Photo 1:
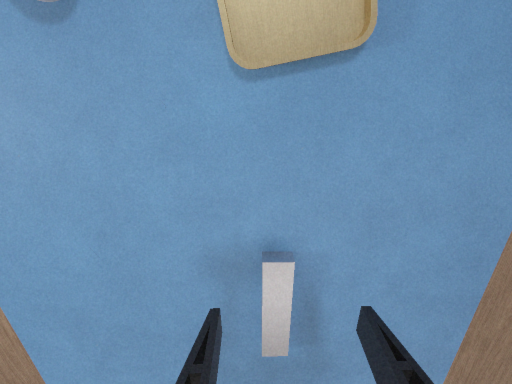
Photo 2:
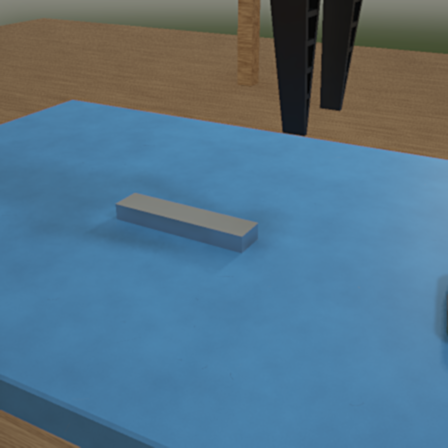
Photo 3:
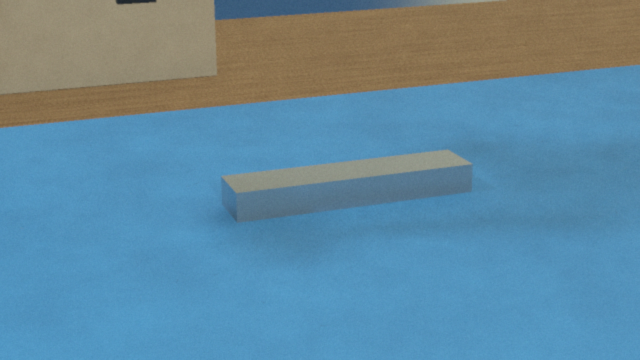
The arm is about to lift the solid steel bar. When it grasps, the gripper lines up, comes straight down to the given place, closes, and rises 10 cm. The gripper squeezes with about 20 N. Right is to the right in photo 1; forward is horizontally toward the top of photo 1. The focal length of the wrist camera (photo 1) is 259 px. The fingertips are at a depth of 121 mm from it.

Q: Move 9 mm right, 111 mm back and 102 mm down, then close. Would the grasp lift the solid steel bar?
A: Yes

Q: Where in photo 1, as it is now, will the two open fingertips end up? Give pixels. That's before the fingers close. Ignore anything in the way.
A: (247, 311) and (311, 310)

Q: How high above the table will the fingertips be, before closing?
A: 10 mm

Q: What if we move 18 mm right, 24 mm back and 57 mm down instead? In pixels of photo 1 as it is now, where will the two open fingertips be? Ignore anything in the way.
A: (258, 274) and (348, 272)

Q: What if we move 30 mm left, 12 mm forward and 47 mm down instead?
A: (179, 240) and (284, 239)
